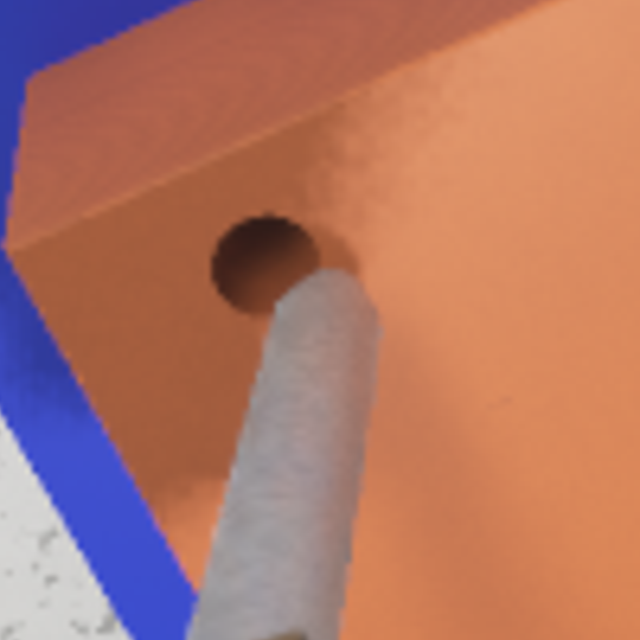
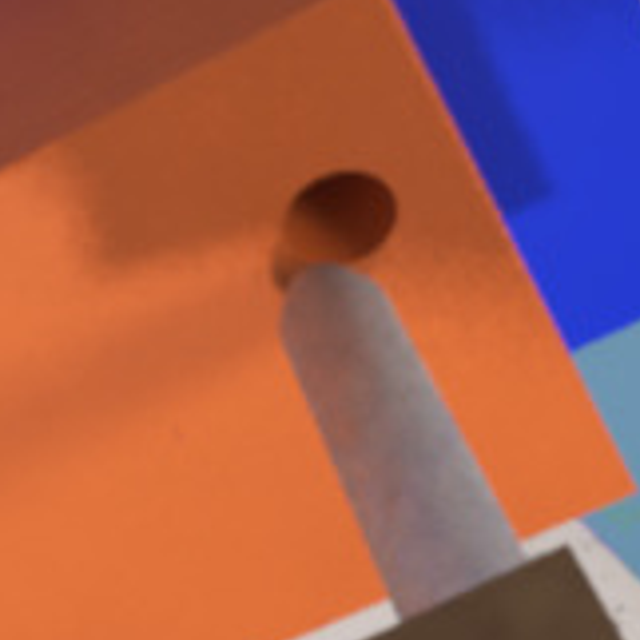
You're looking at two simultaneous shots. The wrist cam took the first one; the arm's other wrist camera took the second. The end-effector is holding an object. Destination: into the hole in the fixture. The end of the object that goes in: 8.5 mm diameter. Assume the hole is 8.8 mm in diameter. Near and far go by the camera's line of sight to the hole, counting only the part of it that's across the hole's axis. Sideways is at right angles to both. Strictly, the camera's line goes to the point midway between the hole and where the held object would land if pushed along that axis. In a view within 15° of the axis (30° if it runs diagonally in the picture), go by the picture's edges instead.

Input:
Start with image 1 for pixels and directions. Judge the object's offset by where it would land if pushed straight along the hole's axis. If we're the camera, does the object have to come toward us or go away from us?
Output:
toward us
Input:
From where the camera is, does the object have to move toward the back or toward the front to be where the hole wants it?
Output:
front
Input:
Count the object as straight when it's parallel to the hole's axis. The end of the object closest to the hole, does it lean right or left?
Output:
It leans right.
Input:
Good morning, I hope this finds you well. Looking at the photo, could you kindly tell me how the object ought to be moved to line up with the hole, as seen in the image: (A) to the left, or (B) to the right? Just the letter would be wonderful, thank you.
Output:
A
